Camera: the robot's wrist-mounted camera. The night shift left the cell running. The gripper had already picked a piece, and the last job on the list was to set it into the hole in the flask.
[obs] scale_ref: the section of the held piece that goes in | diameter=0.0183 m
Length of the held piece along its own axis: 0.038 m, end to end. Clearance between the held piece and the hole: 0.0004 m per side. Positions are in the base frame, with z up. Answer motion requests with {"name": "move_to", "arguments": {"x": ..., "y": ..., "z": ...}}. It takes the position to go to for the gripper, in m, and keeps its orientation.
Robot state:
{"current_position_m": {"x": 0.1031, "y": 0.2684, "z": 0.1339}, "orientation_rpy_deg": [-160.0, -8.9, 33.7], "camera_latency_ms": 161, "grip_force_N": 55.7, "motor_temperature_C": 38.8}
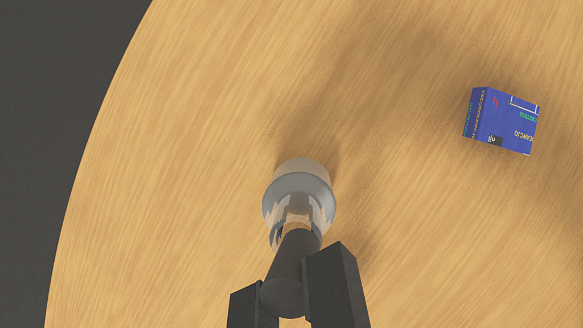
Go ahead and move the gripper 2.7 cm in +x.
{"name": "move_to", "arguments": {"x": 0.1301, "y": 0.2684, "z": 0.1339}}
